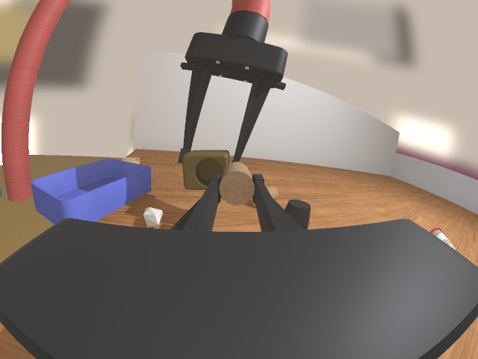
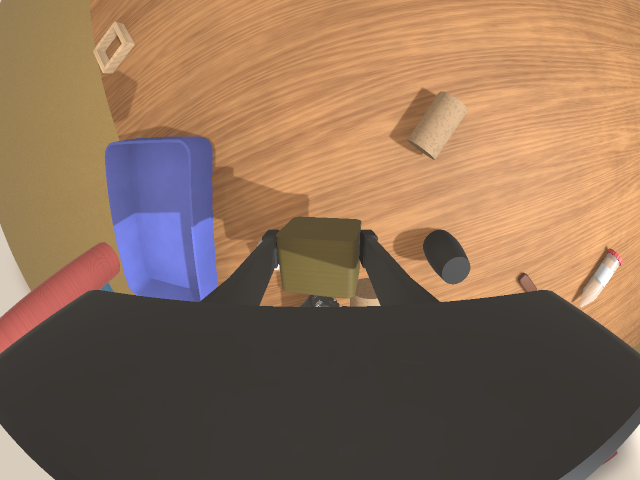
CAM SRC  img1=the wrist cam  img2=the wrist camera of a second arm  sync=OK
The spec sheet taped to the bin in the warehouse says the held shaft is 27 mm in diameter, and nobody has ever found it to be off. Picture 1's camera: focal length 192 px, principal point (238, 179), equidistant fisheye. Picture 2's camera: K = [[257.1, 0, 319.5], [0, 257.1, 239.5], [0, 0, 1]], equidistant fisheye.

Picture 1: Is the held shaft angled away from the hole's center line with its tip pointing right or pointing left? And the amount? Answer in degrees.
Left, 0.7°

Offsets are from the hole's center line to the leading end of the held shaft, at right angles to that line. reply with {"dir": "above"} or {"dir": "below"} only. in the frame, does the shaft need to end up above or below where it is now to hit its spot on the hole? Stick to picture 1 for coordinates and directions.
{"dir": "above"}

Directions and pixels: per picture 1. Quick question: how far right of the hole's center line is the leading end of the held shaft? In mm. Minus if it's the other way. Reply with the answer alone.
28.1

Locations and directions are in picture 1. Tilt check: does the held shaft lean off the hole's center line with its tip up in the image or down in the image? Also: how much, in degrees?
Down, 1.2°
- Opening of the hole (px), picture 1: (209, 172)
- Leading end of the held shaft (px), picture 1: (236, 175)
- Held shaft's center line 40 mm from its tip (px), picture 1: (236, 185)
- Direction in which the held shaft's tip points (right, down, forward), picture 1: [-0.02, -0.23, 0.97]
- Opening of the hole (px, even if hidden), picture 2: (329, 282)
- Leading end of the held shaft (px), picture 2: (369, 287)
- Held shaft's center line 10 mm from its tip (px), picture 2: (368, 299)
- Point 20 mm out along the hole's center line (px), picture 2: (329, 305)
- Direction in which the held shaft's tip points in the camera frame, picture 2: [-0.04, -0.93, -0.37]
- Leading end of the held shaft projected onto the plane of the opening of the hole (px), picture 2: (369, 284)
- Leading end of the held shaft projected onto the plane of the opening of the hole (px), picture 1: (236, 174)

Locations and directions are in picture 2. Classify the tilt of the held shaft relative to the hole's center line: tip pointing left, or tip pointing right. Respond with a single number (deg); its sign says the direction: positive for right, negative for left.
-0.6
